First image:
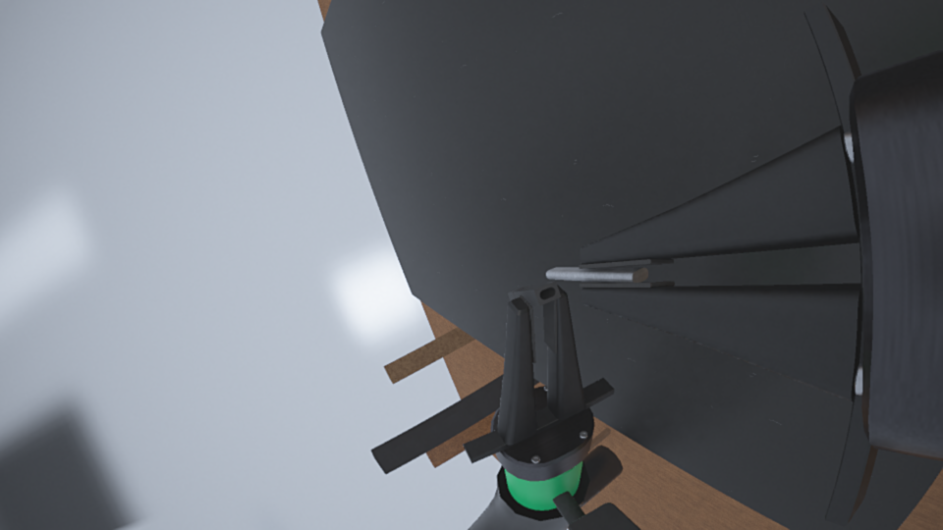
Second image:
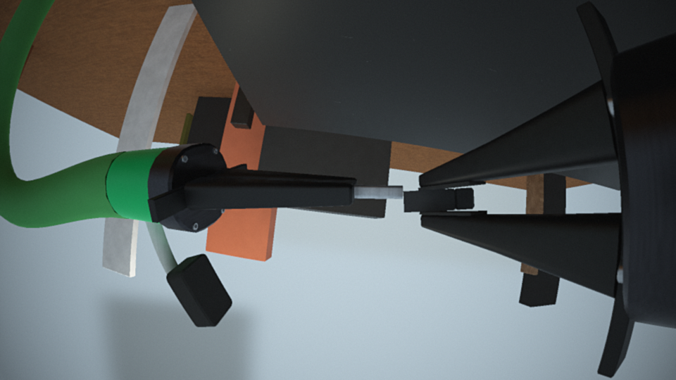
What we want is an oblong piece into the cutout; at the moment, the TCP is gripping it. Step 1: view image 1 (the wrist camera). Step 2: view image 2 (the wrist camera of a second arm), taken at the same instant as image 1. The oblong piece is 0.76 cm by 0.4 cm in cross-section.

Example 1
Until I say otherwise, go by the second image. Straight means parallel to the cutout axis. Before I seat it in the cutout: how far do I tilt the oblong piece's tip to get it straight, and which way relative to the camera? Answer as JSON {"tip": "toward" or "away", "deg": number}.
{"tip": "toward", "deg": 7}

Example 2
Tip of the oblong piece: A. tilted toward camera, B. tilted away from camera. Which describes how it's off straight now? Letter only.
B

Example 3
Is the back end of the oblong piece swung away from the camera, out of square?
No

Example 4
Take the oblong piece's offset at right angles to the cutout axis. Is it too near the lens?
No

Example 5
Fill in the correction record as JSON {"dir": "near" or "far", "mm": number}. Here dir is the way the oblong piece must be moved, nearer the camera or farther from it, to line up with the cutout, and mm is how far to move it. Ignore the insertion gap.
{"dir": "near", "mm": 7.4}

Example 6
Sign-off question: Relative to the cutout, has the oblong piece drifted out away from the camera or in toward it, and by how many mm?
Out away from the camera, 7.4 mm

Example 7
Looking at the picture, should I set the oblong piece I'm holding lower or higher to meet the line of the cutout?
lower

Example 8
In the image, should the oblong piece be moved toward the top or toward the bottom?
Bottom

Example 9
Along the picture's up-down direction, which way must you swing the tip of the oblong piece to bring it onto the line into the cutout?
Upward
